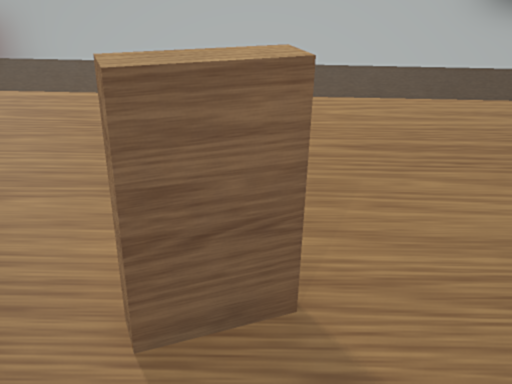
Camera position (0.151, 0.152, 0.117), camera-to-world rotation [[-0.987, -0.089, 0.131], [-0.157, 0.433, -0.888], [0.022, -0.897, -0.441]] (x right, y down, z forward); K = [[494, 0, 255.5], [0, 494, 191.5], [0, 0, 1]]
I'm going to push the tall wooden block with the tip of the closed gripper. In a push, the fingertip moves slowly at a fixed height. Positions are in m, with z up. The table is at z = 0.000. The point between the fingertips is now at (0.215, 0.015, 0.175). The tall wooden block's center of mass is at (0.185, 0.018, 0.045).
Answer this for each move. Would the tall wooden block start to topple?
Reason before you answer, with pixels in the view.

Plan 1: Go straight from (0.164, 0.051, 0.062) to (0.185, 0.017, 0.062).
Center of mass: (209, 201)
Path: (262, 209) to (210, 150)
The push is 0.062 m up, and the edge of the base is 0.009 m past the center of mass.
Tipping takes table friction over about 0.1, and most tables have more.
Answer: Yes.
